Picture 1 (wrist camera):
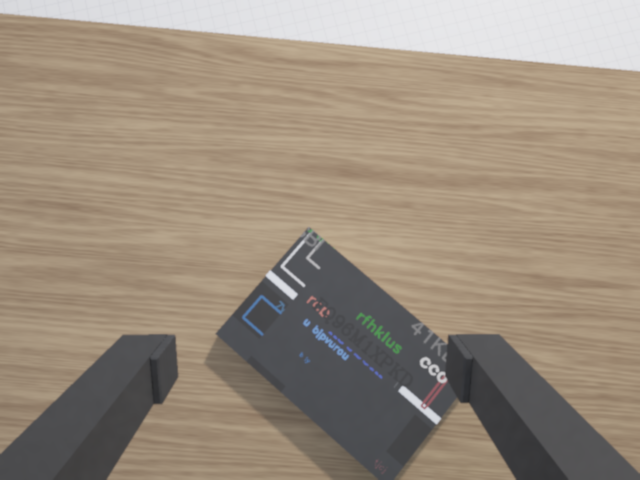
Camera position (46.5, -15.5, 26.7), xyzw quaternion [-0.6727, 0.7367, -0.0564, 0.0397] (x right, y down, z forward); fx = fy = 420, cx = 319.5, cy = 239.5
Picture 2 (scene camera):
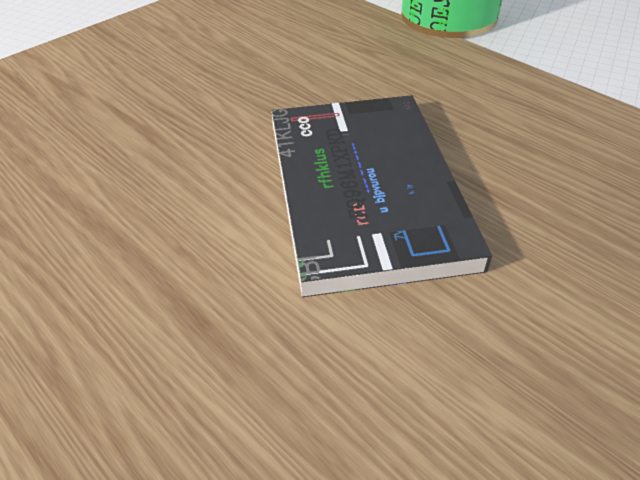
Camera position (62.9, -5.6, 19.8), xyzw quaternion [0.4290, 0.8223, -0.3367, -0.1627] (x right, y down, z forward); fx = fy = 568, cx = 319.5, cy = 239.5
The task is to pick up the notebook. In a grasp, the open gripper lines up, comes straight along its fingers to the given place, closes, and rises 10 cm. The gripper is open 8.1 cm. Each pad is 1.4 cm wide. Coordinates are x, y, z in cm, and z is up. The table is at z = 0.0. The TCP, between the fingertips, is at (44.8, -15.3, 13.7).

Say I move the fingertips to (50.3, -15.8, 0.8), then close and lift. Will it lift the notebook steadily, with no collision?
No.

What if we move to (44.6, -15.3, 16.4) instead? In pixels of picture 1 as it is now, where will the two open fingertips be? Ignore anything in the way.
(141, 381) and (482, 380)

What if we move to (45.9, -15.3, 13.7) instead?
(175, 318) and (441, 317)

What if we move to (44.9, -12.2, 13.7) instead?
(73, 363) and (344, 362)

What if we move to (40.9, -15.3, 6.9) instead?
(229, 426) and (410, 425)

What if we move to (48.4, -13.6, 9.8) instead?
(160, 255) and (361, 255)

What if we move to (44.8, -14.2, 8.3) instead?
(189, 341) and (379, 340)

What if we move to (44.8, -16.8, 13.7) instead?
(226, 350) and (493, 350)
